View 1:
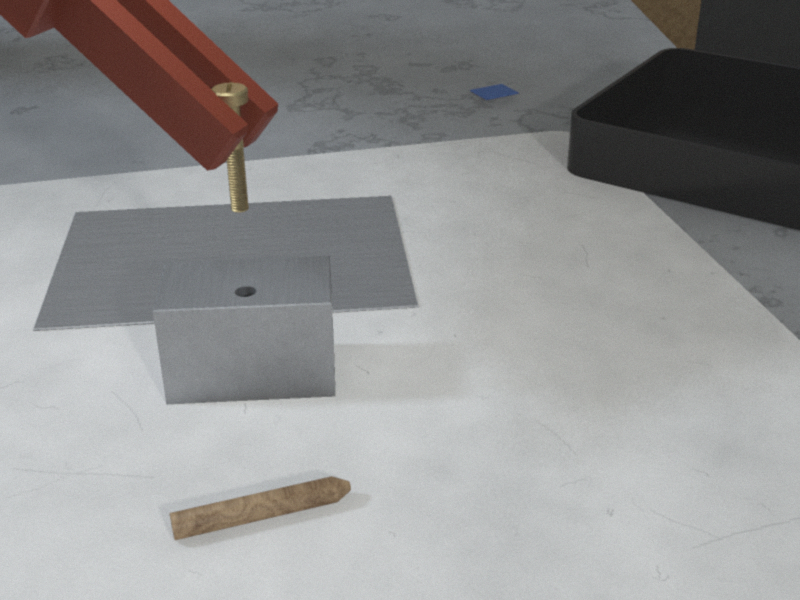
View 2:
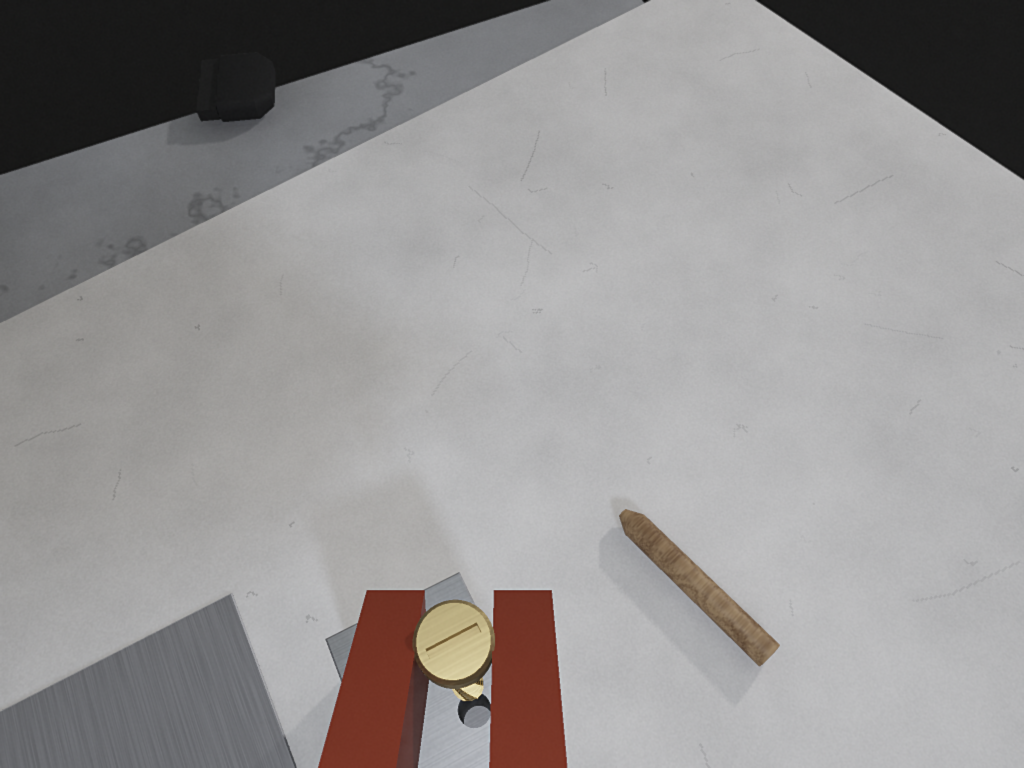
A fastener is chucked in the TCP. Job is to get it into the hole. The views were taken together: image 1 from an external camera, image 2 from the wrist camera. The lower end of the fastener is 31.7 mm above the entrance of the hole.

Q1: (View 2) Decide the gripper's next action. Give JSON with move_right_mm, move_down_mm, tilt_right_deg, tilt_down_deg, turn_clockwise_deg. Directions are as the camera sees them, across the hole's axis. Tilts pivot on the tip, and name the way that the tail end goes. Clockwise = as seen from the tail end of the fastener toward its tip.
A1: {"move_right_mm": -0.1, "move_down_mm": 0.9, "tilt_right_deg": 0, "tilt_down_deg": 0, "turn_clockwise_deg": 0}

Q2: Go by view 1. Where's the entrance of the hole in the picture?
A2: (245, 291)

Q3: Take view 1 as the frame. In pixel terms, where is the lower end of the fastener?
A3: (240, 208)

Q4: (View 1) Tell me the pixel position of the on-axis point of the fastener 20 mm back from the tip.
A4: (234, 152)

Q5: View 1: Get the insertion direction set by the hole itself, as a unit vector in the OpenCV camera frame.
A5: [0.01, 0.86, 0.50]

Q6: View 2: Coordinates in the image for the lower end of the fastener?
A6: (468, 684)

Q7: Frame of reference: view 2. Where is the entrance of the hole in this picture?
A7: (474, 709)

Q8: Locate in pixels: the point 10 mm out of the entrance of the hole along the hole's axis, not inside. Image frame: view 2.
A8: (472, 704)

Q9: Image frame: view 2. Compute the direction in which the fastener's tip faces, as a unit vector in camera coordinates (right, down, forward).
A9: [0.01, 0.50, 0.87]

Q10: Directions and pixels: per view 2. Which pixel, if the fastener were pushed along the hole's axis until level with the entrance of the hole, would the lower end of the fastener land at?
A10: (474, 705)

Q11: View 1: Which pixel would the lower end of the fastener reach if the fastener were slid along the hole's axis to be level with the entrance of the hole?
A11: (247, 292)

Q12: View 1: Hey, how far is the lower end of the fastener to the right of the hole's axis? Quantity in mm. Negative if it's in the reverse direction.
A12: 0.7

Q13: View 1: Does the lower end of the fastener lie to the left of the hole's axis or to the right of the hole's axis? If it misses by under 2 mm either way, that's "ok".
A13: ok
